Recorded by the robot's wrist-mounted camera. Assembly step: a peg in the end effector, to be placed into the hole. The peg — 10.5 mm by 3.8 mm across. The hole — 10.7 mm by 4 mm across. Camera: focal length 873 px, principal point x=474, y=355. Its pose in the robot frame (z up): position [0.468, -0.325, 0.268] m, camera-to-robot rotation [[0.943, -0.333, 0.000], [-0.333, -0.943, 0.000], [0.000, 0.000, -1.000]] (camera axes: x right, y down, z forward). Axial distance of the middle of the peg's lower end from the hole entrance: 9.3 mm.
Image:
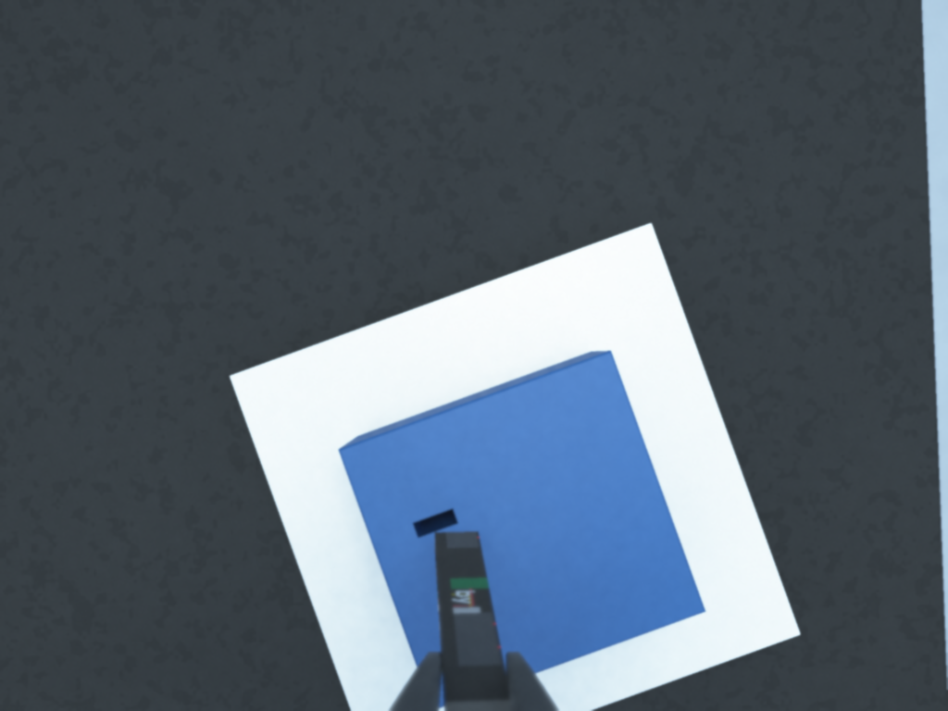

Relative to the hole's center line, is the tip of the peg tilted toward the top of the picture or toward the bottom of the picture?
up
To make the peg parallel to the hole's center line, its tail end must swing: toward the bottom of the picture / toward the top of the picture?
up
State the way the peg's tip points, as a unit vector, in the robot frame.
[0.00, 0.19, -0.98]
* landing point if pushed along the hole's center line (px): x=457, y=531
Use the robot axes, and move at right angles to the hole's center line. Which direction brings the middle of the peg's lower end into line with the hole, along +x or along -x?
-x
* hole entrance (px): x=435, y=523
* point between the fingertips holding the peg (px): x=474, y=662
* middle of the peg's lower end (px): x=456, y=539
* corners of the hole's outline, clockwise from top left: x=412, y=522, x=452, y=508, x=458, y=523, x=418, y=538
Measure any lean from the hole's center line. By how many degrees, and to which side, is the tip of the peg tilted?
4° to the left
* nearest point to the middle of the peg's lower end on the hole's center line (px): x=433, y=530
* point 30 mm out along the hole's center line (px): x=429, y=549
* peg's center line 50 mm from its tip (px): x=469, y=644
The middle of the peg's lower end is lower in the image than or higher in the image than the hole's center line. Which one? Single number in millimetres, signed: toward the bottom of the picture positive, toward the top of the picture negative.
2.0
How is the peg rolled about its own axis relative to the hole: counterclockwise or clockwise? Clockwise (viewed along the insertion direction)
clockwise
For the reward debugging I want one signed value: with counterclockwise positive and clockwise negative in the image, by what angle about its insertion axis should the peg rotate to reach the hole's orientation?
20°
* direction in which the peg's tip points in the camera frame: [-0.07, -0.18, 0.98]
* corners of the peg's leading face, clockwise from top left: x=434, y=532, x=478, y=531, x=478, y=546, x=434, y=547
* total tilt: 11°
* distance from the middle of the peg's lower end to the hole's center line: 5.8 mm
